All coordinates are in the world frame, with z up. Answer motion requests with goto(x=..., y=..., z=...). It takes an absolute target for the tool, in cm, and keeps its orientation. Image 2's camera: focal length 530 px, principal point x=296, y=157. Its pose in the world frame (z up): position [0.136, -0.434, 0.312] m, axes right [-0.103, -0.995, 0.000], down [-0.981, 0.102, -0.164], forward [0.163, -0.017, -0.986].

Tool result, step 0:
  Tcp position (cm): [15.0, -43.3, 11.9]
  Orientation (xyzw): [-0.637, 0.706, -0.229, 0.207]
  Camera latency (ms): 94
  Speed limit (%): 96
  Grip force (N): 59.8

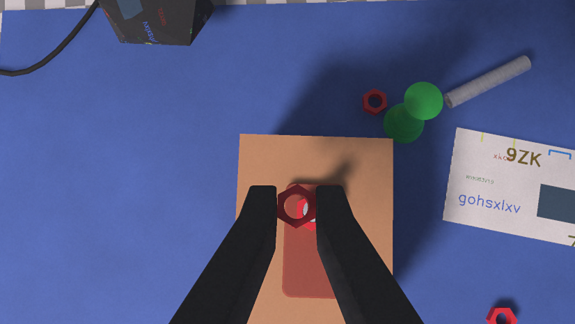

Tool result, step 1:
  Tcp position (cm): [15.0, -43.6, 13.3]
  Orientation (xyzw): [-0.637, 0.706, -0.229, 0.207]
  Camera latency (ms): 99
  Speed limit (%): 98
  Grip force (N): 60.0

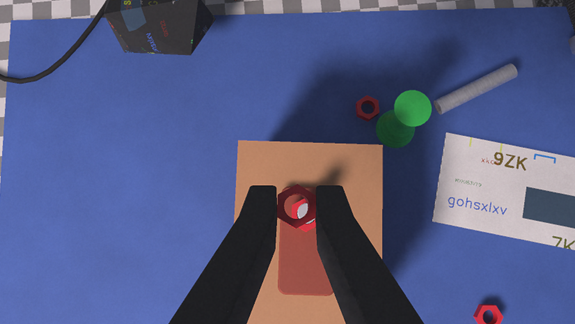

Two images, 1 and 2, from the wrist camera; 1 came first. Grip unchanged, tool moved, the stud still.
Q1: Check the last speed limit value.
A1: 98%
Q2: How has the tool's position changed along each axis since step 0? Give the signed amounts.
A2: [0.0, -0.3, 1.4]
